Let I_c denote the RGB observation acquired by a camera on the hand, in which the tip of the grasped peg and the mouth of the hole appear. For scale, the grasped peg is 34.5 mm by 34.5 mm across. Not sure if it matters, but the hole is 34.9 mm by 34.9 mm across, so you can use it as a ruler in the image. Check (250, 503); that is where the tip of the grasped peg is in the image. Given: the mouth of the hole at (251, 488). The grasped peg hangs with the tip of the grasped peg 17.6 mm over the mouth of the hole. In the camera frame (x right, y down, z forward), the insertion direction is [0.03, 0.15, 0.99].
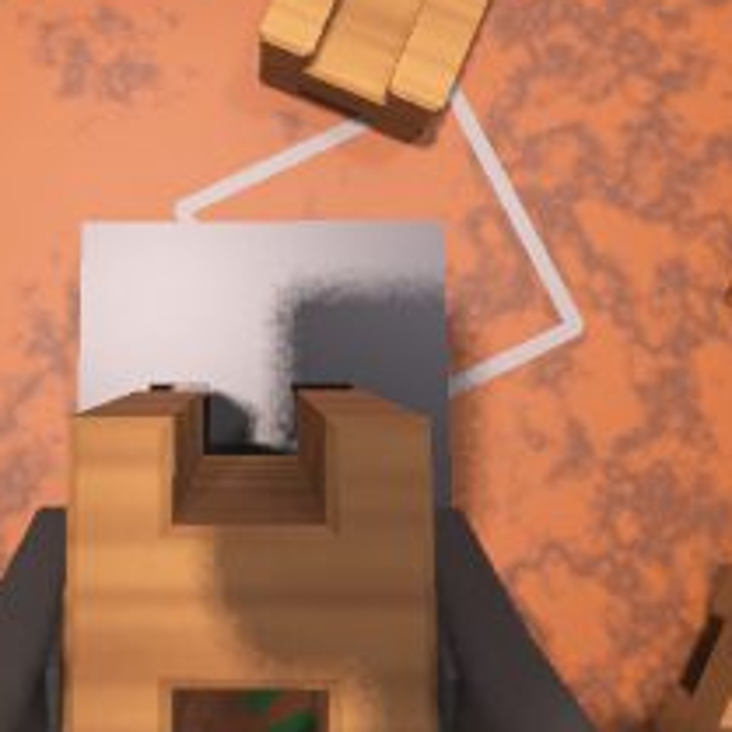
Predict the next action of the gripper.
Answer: It's lined up and straight, so guide it straight in.

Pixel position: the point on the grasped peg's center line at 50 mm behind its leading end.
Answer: (249, 567)

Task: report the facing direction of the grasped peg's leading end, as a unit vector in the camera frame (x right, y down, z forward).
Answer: [0.03, 0.15, 0.99]

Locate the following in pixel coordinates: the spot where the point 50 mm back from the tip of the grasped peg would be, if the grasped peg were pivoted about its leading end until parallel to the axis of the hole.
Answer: (250, 567)

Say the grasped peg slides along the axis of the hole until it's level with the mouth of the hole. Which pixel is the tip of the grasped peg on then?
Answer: (250, 489)
